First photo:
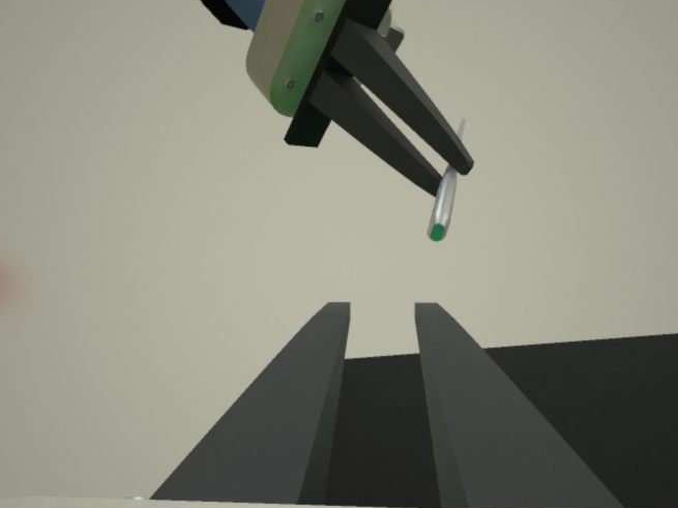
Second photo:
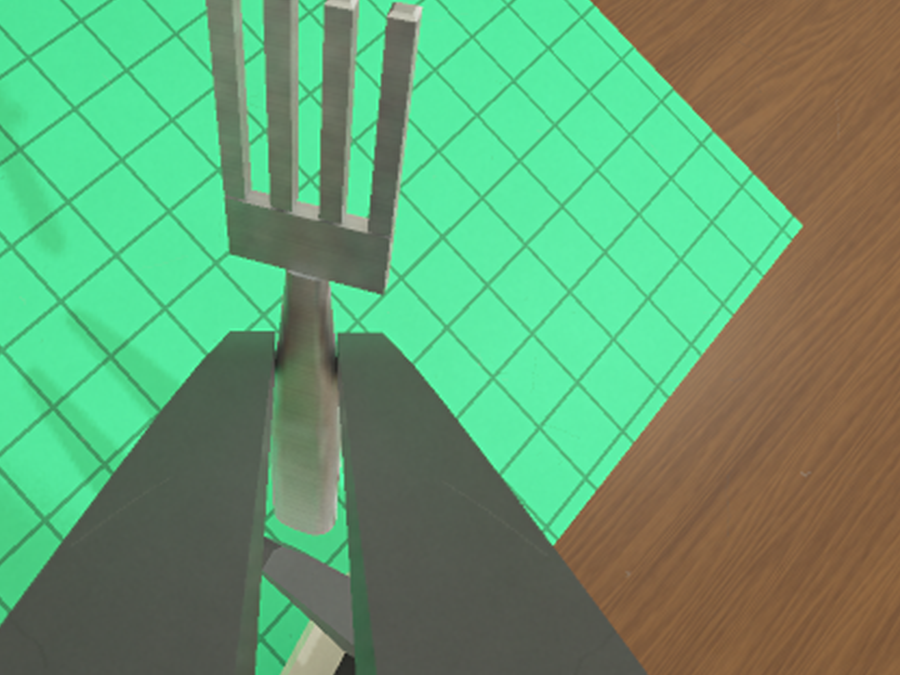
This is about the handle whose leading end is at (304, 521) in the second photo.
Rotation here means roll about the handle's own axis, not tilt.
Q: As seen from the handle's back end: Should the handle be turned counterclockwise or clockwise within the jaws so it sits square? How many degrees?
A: 18° counterclockwise
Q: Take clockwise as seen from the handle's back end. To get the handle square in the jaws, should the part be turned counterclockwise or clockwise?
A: counterclockwise
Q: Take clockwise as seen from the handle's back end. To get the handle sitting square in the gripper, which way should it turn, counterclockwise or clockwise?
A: counterclockwise
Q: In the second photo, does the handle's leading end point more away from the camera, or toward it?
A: away
